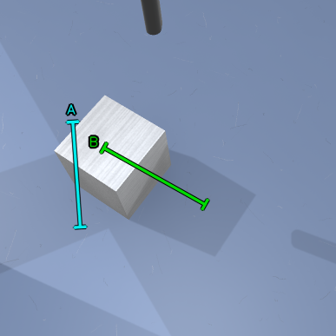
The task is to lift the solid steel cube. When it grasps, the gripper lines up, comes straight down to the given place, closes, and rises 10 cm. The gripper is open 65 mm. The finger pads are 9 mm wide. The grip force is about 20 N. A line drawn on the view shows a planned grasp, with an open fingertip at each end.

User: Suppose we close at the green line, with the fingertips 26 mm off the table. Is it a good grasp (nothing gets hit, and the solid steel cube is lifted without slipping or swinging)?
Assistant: No
